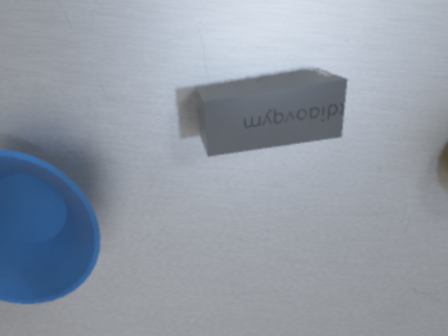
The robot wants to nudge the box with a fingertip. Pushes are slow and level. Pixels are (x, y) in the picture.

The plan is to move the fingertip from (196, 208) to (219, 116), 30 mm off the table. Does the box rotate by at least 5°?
Yes
